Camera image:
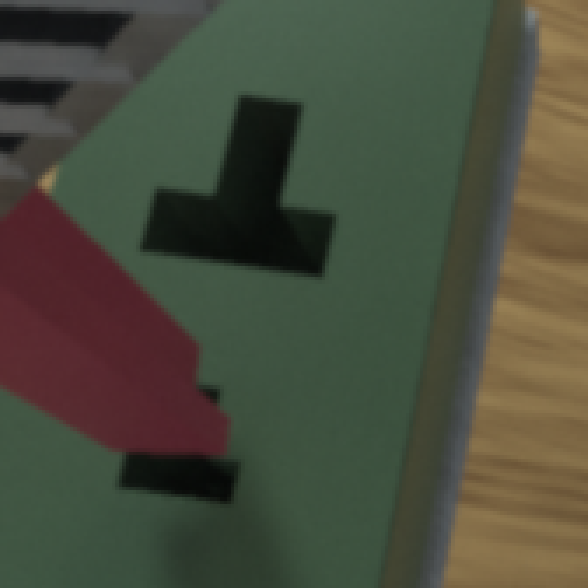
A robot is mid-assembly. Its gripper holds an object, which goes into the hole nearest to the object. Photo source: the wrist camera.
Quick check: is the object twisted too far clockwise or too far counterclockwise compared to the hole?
counterclockwise
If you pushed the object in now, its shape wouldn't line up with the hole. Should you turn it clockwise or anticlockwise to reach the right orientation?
Turn it clockwise.
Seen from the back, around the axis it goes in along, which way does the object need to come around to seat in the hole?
Clockwise
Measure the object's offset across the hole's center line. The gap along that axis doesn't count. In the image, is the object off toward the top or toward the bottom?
Top
